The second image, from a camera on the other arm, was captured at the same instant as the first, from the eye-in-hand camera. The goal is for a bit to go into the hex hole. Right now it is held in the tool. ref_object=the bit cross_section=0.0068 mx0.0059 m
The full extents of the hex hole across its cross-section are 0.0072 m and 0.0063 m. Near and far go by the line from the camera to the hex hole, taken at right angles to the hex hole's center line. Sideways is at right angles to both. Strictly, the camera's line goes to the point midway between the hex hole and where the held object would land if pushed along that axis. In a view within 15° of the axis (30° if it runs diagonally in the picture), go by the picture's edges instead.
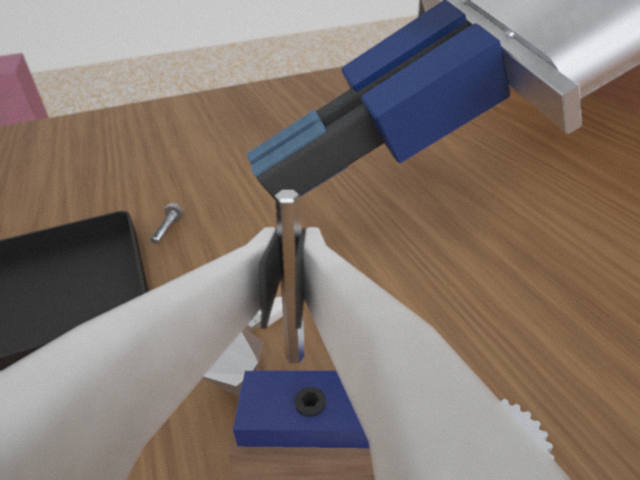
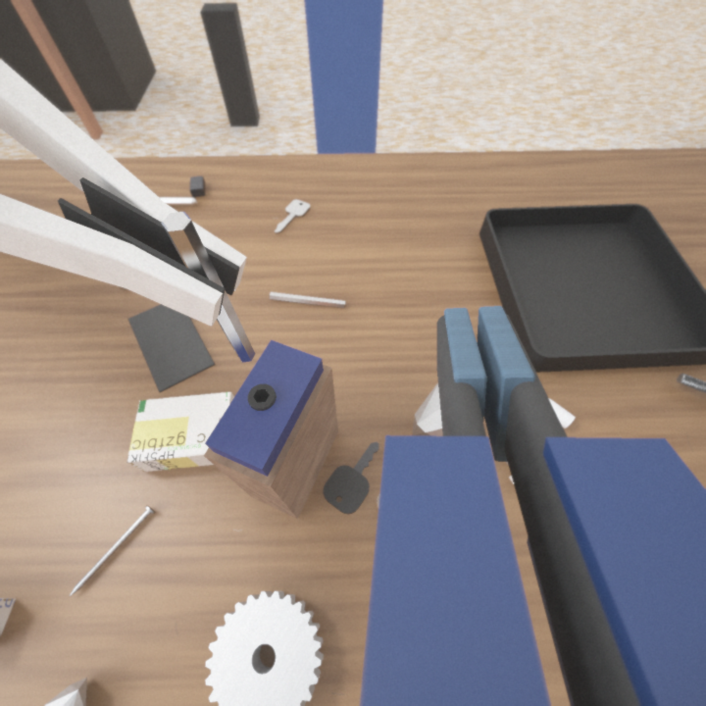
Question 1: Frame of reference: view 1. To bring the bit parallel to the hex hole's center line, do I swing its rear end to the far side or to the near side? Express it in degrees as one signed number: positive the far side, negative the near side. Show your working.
Tip at (294, 357)
50 mm back along its center line: (289, 243)
If it were straight, that would be at (281, 245)
The difference has a component of 1.3 px to the far side
At about 2.05 px/mm, that's 1.3 / 2.05 = 0.6 mm
Its rear end leans asin(0.6 / 50) = 1° that way, so its tip points to the near side
Final answer: -1
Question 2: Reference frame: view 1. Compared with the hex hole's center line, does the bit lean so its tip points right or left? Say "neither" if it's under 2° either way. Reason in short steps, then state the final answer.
Tip at (294, 357)
50 mm back along its center line: (289, 243)
If it were straight, that would be at (281, 245)
The difference has a component of 8.6 px right
At about 3.43 px/mm, that's 8.6 / 3.43 = 2.5 mm
Its rear end leans asin(2.5 / 50) = 3° that way, so its tip points left
Final answer: Left
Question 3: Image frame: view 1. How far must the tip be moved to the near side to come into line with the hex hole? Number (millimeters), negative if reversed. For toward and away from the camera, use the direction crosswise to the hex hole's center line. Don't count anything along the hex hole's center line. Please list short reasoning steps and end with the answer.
View 1: tip at (294, 357), hex hole at (310, 399)
View 2: tip at (246, 355), hex hole at (261, 395)
Let g be the gap along the axis, d the offset away from view 1's camera, and s the offset to the right in view 1
s ≈ -3.9 mm
In view 1 it looks 14.6 mm out along the axis: 0.57 g + 0.82 d + 0.01 s = 14.6
In view 2 it looks 16.3 mm out along the axis: 0.47 g - 0.61 d - 0.64 s = 16.3
Solving: g = 27.6 mm, d = -1.3 mm
Final answer: -1.3
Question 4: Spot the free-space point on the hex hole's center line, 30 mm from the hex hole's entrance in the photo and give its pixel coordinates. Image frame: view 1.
(304, 348)
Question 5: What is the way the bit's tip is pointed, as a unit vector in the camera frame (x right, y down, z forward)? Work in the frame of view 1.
[0.00, 0.81, 0.59]
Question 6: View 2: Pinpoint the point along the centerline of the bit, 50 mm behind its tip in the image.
(200, 268)
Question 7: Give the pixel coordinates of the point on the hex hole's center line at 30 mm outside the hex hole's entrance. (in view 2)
(244, 361)
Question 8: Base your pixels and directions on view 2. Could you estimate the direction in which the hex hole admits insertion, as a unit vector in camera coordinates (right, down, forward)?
[0.00, 0.52, 0.85]
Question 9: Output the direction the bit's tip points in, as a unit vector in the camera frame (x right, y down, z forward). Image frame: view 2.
[0.00, 0.48, 0.88]
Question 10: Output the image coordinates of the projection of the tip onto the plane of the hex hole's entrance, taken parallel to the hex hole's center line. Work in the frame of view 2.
(261, 387)
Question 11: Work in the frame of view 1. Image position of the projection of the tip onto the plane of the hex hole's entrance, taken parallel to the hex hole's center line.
(300, 403)
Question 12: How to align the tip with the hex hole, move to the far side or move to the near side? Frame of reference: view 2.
Near side
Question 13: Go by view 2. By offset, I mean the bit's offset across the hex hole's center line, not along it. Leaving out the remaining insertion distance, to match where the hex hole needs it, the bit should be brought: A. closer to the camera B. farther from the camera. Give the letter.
A
